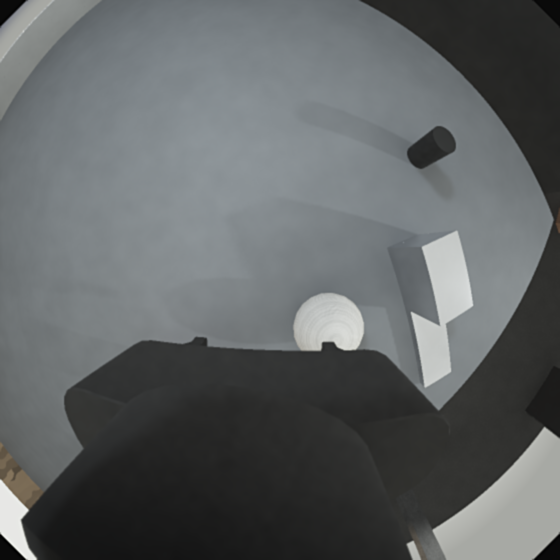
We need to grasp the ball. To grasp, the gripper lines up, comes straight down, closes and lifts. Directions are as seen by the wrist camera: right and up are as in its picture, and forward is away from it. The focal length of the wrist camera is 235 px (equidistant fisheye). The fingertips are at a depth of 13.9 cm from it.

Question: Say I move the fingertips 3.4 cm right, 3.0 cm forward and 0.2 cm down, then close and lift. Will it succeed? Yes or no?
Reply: No
